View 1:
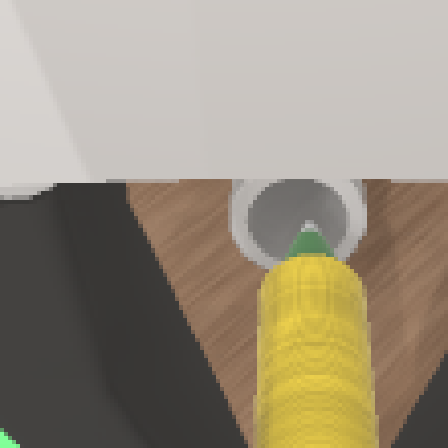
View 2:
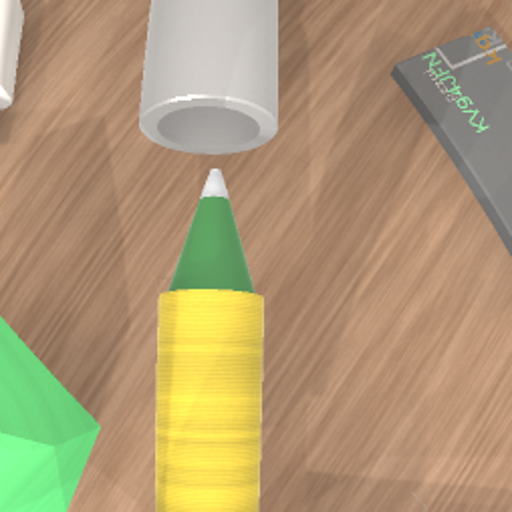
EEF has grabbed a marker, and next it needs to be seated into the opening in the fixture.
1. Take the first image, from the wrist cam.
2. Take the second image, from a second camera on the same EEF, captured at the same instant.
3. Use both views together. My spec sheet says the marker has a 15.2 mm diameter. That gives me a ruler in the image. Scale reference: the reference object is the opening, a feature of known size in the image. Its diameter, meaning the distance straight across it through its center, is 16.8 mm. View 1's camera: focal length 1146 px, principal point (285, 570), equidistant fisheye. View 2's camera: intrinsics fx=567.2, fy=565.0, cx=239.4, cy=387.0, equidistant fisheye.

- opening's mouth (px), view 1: (298, 221)
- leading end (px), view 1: (309, 225)
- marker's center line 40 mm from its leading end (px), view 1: (314, 389)
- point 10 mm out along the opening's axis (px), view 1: (298, 254)
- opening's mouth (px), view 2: (208, 129)
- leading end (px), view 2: (215, 170)
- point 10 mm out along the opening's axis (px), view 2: (206, 184)
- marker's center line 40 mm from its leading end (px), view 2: (208, 438)
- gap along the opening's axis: 9.5 mm
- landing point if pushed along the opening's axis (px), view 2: (217, 115)
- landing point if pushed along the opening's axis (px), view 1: (308, 195)
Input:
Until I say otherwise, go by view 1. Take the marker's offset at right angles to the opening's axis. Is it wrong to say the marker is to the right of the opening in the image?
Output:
No
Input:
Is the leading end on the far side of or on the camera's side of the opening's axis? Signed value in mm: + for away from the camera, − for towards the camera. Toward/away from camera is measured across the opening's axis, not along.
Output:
-5.1
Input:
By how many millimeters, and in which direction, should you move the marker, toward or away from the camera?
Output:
5.1 mm away from the camera
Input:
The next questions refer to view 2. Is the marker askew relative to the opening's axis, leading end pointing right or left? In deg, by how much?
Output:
0 degrees
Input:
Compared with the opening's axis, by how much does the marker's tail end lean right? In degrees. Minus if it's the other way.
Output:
0
